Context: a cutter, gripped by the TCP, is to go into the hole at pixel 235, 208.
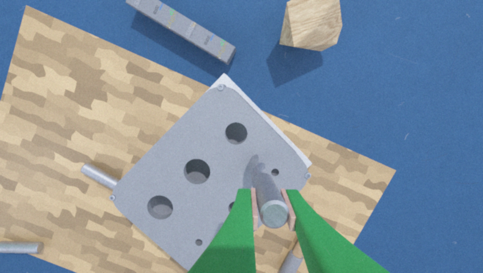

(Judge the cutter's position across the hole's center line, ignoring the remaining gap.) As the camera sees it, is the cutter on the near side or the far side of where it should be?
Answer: the near side

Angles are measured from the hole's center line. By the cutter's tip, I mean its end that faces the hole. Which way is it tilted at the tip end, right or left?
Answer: left

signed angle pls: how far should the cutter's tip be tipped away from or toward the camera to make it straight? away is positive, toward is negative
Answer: -3.7°

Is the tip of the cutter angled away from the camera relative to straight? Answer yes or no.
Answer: yes

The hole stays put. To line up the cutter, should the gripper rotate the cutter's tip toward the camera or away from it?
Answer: Rotate the tip 3.7° toward the camera.

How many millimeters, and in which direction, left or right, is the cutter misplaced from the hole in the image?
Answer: 15.4 mm, right
